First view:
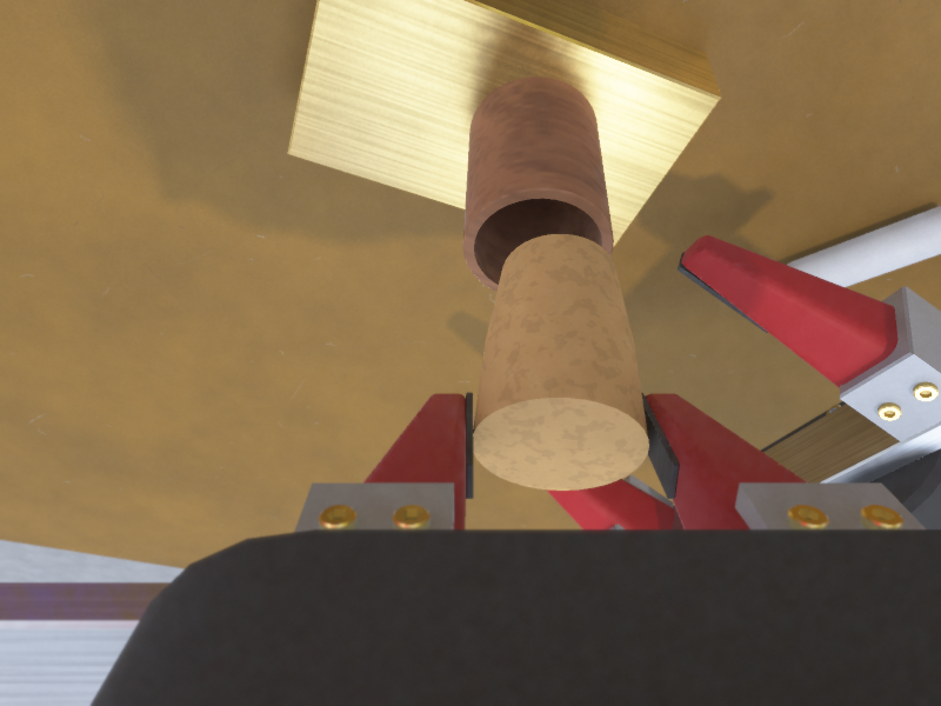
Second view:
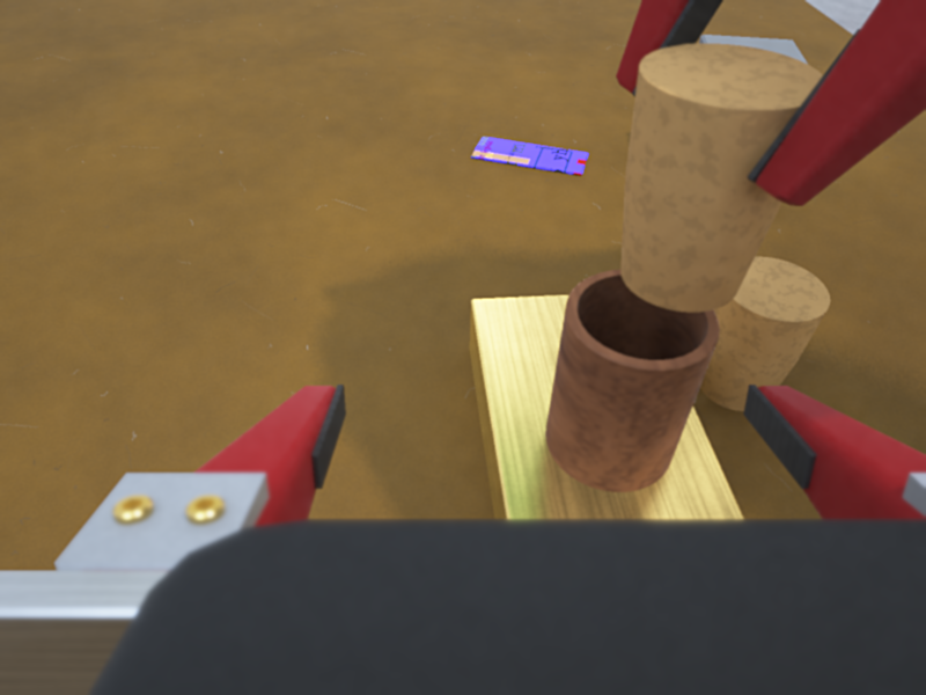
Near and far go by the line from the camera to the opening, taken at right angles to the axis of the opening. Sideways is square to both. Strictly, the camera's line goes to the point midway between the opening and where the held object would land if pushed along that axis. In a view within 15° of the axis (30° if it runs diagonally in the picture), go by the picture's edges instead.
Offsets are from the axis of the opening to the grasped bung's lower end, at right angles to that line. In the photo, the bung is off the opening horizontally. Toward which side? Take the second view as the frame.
The right side
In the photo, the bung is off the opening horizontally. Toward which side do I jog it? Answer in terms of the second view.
The left side
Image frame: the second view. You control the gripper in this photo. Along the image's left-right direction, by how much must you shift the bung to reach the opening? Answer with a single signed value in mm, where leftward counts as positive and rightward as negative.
+5 mm
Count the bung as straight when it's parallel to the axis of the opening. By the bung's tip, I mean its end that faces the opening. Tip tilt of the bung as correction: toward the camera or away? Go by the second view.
As correction, the tip should be tilted 1.6° away from the camera.
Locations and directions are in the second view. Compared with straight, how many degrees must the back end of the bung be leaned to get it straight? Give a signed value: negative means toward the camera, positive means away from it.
-1.6°
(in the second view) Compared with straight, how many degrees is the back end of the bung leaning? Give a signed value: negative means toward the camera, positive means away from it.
+1.6°
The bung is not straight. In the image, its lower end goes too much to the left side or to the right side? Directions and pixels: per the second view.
right
